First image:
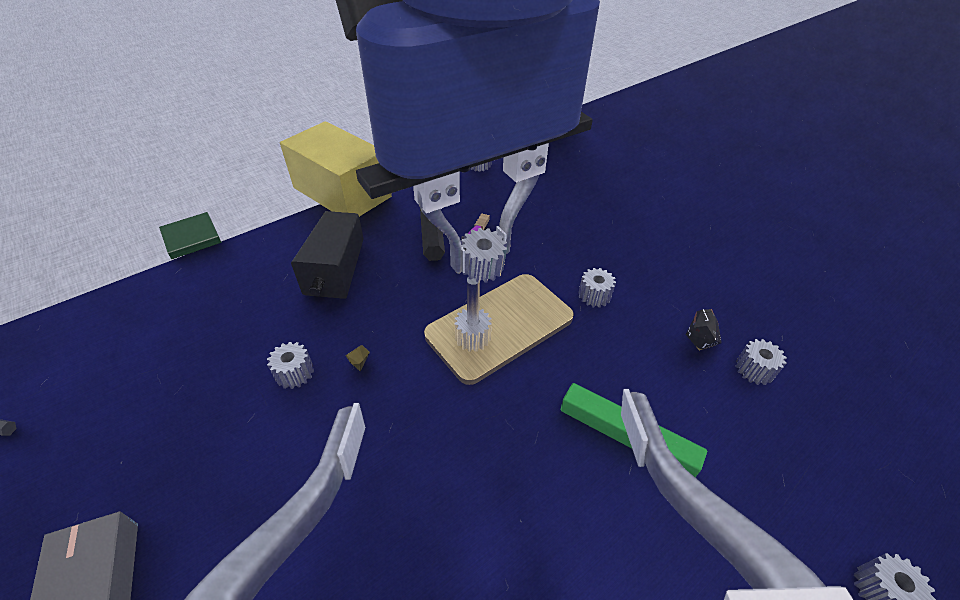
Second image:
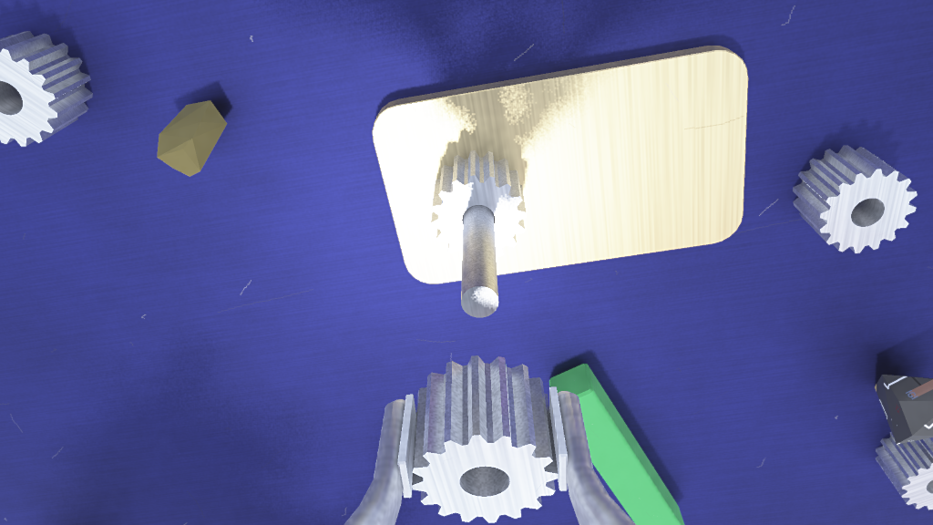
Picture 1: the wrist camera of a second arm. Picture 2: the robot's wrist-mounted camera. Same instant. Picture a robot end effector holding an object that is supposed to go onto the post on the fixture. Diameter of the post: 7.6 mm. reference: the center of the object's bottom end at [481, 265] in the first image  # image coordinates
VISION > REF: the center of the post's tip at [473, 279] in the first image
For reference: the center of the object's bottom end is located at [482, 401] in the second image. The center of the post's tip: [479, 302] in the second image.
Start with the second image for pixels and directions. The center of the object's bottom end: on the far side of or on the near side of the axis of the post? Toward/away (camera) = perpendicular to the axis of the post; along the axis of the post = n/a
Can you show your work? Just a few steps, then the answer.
The second image: leading end at [482, 401], post at [479, 302]
The first image: leading end at [481, 265], post at [473, 279]
Let g be the gap along the axis, d the offset away from the second image's camera, and s the offset to the right in the second image
s ≈ 0.2 mm
In the second image it looks 18.2 mm out along the axis: 0.55 g + 0.83 d = 18.2
In the first image it looks 7.8 mm out along the axis: 0.71 g - 0.62 d + 0.33 s = 7.8
Solving: g = 19.0 mm, d = 9.3 mm
Answer: Far side
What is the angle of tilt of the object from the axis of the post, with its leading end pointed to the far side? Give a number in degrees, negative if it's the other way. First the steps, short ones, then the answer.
Leading end at [482, 401]
10 mm back along its center line: [483, 446]
If it were straight, that would be at [483, 442]
The difference has a component of 5.1 px to the far side
At about 4.25 px/mm, that's 5.1 / 4.25 = 1.2 mm
Its tail end leans asin(1.2 / 10) = 7° that way, so its leading end points to the near side
Answer: -7
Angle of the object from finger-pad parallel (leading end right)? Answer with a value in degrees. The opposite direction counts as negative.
0
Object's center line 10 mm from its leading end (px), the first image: [483, 253]
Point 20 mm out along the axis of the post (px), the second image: [480, 365]
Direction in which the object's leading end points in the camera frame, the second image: [0.00, -0.60, 0.80]
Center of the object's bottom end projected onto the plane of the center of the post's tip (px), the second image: [481, 339]
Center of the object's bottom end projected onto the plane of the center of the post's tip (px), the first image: [481, 289]
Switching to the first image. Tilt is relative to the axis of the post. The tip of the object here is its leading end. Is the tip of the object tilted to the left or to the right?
The tip is tilted to the left.
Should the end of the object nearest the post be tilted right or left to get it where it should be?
right
